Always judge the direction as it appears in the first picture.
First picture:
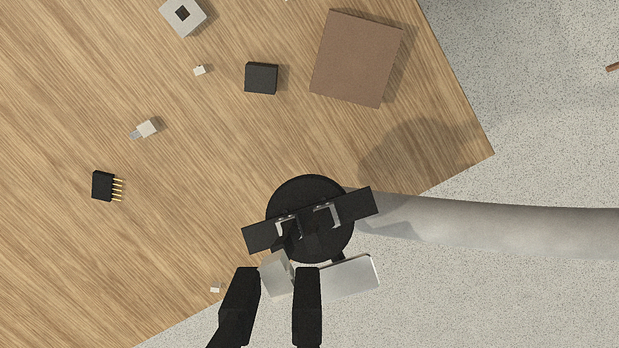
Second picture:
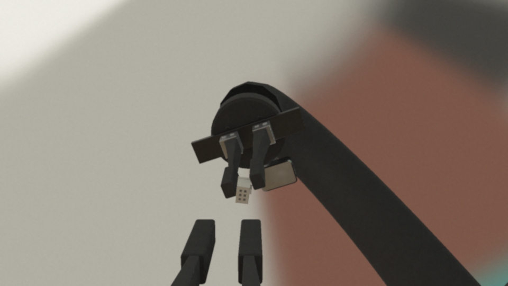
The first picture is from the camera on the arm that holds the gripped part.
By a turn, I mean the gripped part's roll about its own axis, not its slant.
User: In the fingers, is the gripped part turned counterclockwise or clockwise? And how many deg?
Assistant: counterclockwise, 26 degrees
